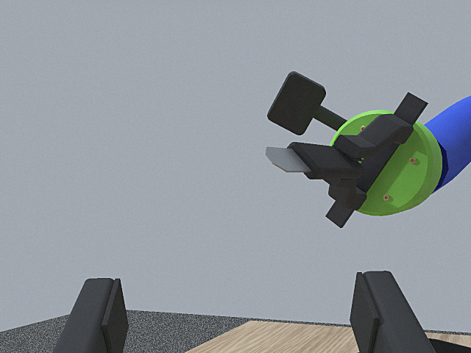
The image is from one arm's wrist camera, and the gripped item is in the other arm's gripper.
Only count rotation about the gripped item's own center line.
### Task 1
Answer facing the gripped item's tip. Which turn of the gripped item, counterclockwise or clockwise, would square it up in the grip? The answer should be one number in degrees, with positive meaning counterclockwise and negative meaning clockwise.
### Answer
+12
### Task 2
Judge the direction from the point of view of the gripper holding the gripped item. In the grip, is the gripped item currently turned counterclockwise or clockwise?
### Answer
counterclockwise
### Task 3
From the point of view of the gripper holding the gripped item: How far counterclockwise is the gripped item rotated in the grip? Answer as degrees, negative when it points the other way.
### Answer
+12
